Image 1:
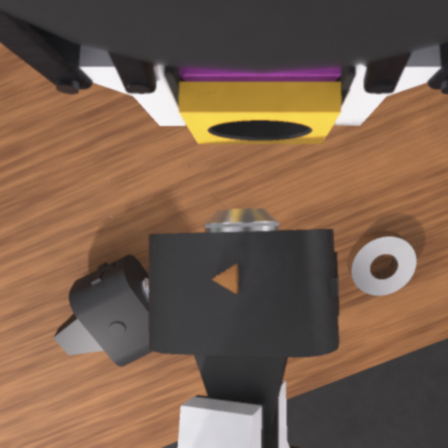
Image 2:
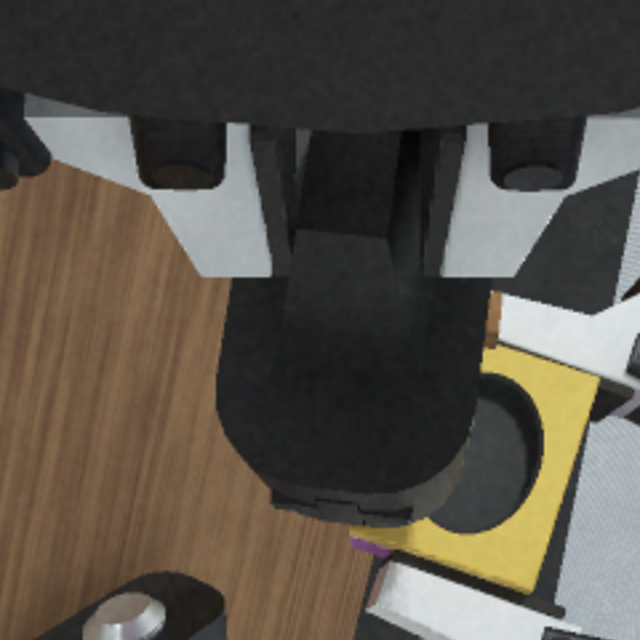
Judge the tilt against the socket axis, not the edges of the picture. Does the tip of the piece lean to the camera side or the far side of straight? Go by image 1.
It leans to the camera side, by 1.7°.
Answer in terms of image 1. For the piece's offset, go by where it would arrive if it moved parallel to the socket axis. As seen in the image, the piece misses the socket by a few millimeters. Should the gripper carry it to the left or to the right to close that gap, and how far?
To the right, 5 mm
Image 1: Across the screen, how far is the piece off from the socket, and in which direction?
5 mm to the left
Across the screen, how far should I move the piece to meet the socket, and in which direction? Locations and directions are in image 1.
5 mm to the right
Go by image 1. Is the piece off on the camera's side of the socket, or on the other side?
the other side
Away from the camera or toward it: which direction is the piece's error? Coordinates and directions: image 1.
Away from the camera.
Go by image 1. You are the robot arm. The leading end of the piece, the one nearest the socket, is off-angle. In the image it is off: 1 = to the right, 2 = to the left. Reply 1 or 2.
2
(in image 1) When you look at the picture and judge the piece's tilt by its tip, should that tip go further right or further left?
The tip should go further right.
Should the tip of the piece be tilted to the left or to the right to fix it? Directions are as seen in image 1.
The tip should be tilted to the right.
